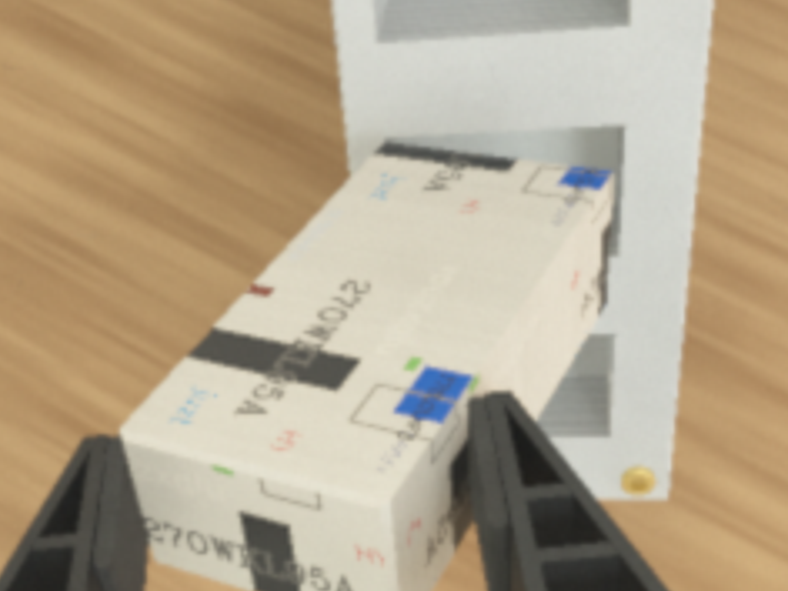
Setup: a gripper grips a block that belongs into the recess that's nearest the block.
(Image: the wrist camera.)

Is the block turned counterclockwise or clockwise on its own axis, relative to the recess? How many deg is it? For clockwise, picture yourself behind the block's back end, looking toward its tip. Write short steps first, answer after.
Across its tip, its midline runs from (396, 204) to (606, 236)
Matched to the recess, that would run from (396, 204) to (606, 235)
So it's rolled about 0°
Final answer: 0°
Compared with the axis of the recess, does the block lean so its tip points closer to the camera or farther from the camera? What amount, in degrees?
Closer, 1°
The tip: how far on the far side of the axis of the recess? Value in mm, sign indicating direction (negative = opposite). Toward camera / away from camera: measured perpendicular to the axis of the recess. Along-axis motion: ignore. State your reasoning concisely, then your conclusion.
Tip at (497, 219), recess at (503, 198)
Gap along the axis ≈ 14.3 mm
Pushed straight in, it lands at (501, 169)
Its miss has a component of 28.9 px closer to the camera
Scale that way ≈ 5.92 px/mm
Offset = 28.9 / 5.92 = 4.9 mm
Final answer: -4.9
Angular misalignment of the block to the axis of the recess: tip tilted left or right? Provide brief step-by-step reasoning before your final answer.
Tip at (497, 219)
50 mm back along its center line: (339, 428)
If it were straight, that would be at (480, 446)
The difference has a component of 143.2 px left
At about 8.49 px/mm, that's 143.2 / 8.49 = 16.9 mm
Its back end leans asin(16.9 / 50) = 20° that way, so its tip points right
Final answer: Right
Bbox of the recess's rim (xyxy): [384, 124, 625, 264]
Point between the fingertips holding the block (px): (301, 462)
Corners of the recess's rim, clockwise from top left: (384, 137), (625, 124), (619, 256), (395, 264)
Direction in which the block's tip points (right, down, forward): [0.49, -0.64, 0.59]
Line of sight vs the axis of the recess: 30°
